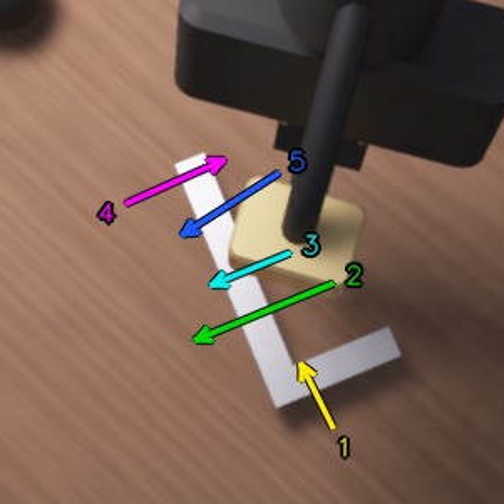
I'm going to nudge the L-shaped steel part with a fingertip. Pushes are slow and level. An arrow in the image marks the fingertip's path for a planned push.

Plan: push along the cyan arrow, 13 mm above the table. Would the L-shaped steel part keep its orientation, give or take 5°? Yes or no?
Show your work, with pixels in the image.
The push goes from [289, 253] to [212, 284].
In the image, it goes mostly left.
The center of mass is at [268, 303].
The push's line passes above the center of mass.
Pushing left, above the center of mass, turns it counterclockwise.
Answer: No
